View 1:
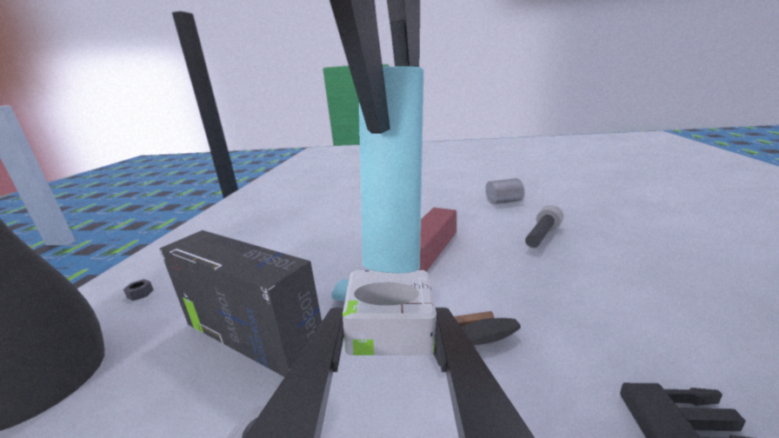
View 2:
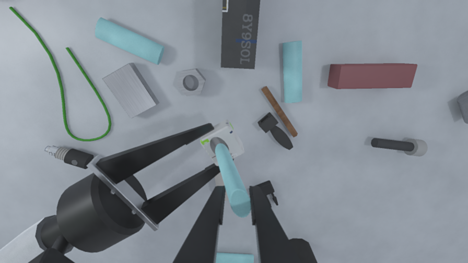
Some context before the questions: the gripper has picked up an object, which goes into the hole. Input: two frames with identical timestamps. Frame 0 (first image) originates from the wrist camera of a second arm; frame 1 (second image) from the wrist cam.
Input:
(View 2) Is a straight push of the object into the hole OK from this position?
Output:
Not yet. Tilt the object's back end 8° to the left and 4° further from the camera, pivoting on its tip. Roll it 13° anticlockwise, as seen from its back end. Shift the object 0.0027 m to the left. Then slide it straight in.
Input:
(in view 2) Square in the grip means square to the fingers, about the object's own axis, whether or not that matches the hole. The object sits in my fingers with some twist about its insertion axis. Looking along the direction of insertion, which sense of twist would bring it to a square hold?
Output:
Clockwise
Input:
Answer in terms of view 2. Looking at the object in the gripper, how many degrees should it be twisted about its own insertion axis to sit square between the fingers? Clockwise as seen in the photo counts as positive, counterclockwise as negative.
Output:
16°
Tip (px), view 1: (390, 267)
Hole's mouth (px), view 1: (386, 293)
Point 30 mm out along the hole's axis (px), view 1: (386, 230)
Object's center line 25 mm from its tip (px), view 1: (390, 209)
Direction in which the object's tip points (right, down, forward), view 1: [0.00, 0.97, 0.25]
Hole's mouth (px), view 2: (219, 147)
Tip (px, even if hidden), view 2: (222, 153)
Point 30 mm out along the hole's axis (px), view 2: (220, 163)
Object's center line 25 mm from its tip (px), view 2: (226, 165)
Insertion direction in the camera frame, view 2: [-0.07, -0.41, 0.91]
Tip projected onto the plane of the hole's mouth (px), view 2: (222, 148)
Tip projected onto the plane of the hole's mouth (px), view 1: (390, 290)
